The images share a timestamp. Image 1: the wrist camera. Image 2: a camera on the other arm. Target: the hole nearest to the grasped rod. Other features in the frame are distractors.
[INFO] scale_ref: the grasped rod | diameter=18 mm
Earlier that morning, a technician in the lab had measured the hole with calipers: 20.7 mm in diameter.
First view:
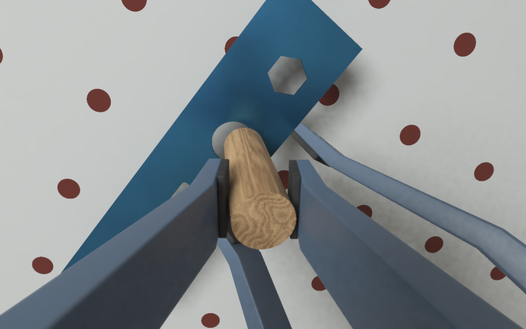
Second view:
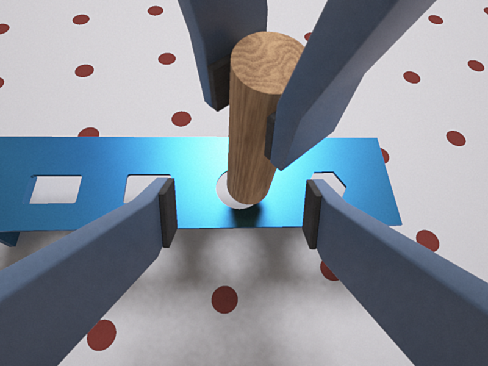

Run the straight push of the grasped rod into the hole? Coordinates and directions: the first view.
No. Swing the grasped rod's back end 4 degrees left and 2 degrees up in the image, pivoting on its tip. Shift the grasped rod 4.8 mm left. Then slide it straight in.
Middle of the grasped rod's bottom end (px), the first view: (244, 146)
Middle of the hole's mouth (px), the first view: (233, 143)
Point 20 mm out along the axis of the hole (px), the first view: (233, 155)
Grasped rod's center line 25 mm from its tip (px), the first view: (249, 166)
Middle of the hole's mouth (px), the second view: (238, 187)
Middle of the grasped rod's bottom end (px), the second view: (248, 184)
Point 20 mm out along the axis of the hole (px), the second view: (240, 163)
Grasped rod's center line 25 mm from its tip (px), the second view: (253, 154)
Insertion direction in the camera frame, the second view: [-0.05, 0.47, 0.88]
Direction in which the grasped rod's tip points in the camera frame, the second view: [-0.06, 0.40, 0.91]
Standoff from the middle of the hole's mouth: 9.3 mm
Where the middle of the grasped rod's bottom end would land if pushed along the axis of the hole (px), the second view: (246, 194)
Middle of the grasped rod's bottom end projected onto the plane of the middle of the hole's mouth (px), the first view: (243, 141)
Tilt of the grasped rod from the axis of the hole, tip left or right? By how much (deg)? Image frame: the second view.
1 degree left
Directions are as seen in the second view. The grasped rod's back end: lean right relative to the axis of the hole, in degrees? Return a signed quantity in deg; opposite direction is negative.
1
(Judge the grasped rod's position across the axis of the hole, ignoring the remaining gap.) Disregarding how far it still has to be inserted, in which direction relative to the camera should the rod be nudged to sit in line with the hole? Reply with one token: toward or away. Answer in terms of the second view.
away
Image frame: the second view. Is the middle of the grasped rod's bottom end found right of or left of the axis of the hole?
Right
